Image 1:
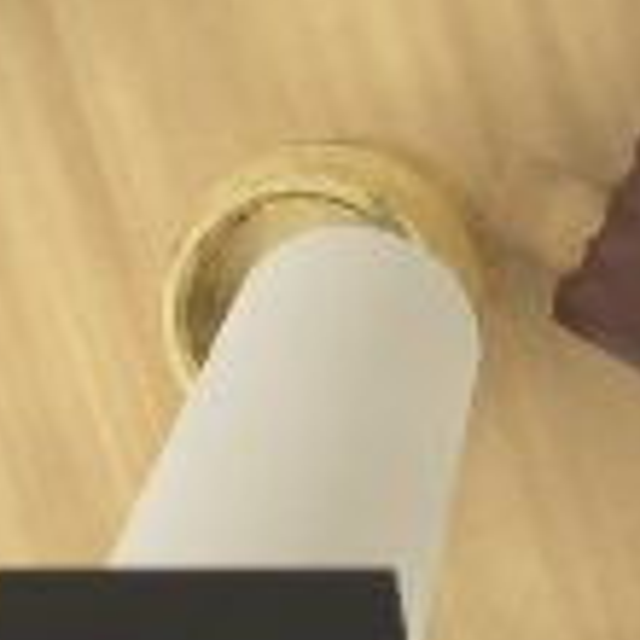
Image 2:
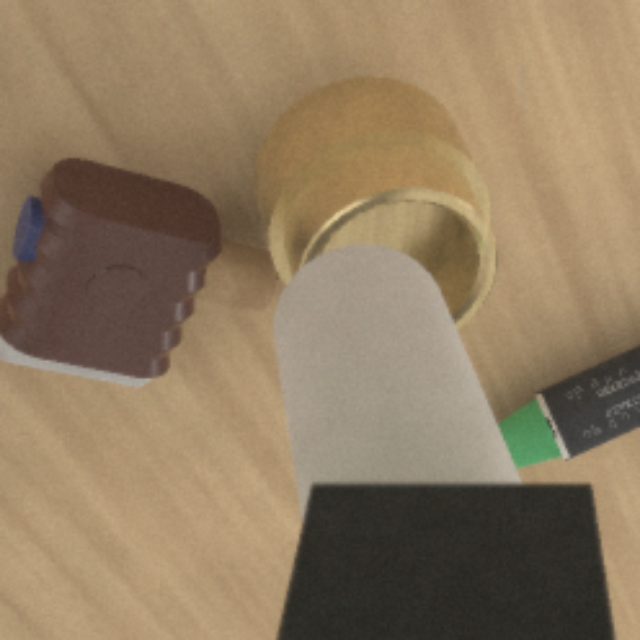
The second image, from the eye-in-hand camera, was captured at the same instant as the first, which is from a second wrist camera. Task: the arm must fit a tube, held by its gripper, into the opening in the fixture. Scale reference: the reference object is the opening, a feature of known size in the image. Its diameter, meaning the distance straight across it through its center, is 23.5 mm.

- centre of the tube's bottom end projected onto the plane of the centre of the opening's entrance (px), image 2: [347, 283]
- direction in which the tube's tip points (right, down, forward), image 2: [-0.19, -0.43, 0.88]
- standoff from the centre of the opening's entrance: 9.5 mm
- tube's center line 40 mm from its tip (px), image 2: [403, 476]
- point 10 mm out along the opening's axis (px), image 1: [274, 336]
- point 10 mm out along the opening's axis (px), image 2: [415, 321]
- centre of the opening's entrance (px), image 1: [299, 321]
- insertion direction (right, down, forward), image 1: [0.26, -0.18, 0.95]
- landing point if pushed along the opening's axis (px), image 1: [373, 328]
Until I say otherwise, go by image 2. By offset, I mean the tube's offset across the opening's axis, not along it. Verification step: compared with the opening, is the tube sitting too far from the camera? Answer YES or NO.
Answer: NO
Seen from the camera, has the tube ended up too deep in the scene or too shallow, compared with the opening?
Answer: Too shallow
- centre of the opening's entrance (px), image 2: [399, 277]
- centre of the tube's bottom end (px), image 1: [353, 343]
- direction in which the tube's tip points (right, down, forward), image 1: [0.19, -0.43, 0.88]
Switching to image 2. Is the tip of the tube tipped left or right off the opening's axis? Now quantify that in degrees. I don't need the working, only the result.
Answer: 0°
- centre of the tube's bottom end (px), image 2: [360, 325]
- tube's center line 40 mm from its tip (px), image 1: [281, 559]
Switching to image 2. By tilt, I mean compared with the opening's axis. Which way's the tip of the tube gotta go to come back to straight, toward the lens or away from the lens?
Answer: Toward
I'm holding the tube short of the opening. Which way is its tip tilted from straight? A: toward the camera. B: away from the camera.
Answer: B
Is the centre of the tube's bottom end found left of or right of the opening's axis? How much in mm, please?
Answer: left, 7.1 mm
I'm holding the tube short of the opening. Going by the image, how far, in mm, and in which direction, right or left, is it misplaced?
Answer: 7.1 mm, left
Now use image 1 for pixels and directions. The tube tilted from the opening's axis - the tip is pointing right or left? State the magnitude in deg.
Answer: left, 4°
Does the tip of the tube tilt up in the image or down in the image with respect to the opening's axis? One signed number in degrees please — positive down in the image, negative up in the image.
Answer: -15
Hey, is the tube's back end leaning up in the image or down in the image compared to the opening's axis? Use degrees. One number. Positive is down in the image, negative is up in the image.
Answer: 15
